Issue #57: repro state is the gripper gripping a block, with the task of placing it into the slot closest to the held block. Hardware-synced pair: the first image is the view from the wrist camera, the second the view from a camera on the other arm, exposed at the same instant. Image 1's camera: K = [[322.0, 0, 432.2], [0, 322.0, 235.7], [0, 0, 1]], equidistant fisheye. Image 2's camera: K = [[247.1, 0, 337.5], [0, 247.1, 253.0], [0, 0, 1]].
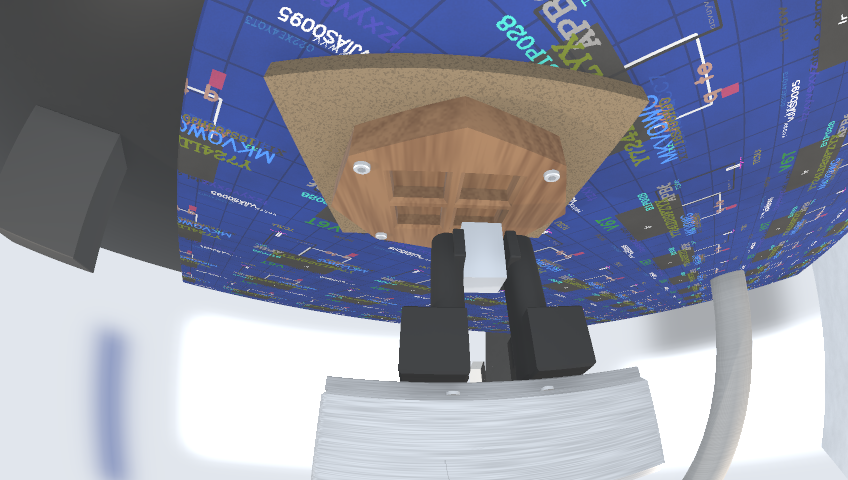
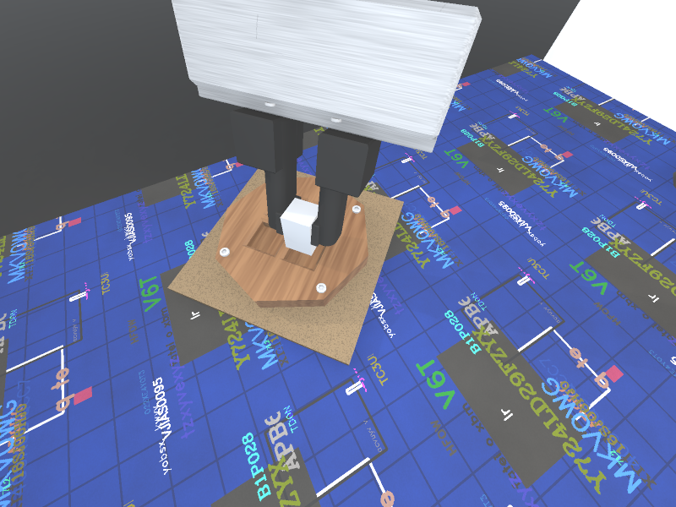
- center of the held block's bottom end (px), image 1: (478, 232)
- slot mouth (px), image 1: (477, 220)
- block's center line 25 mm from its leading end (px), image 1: (481, 277)
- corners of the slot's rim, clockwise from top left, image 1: (457, 209), (504, 211), (494, 229), (453, 228)
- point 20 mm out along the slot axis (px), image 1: (478, 256)
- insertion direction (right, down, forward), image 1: [0.02, -0.93, 0.37]
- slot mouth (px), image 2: (304, 249)
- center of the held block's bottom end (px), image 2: (304, 241)
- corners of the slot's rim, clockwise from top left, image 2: (297, 231), (325, 241), (312, 268), (282, 257)
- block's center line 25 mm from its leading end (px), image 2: (302, 216)
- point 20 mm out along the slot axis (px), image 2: (301, 234)
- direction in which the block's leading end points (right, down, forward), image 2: [-0.05, 0.59, 0.80]
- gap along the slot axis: 8 mm
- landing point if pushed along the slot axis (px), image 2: (306, 246)
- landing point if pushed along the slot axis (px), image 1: (478, 218)
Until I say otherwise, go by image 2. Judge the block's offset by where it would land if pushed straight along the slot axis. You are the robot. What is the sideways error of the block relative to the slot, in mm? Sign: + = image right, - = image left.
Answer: +1 mm
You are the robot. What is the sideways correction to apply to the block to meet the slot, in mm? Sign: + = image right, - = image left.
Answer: -1 mm
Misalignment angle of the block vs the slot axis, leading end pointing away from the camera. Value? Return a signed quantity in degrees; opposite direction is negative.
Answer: -7.0
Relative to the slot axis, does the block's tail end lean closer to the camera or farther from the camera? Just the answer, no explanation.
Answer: farther
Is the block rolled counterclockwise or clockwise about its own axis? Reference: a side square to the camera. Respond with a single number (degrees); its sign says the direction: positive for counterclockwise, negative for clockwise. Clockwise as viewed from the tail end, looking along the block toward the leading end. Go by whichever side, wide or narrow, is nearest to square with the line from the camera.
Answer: -29.9
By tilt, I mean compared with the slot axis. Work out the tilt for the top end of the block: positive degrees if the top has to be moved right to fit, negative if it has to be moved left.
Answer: -4.9°
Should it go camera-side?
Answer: Yes.
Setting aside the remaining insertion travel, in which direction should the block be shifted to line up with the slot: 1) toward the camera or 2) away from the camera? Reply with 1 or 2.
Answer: 1
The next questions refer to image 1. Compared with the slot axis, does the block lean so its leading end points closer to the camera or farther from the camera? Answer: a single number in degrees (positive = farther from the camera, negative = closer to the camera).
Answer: 8.5
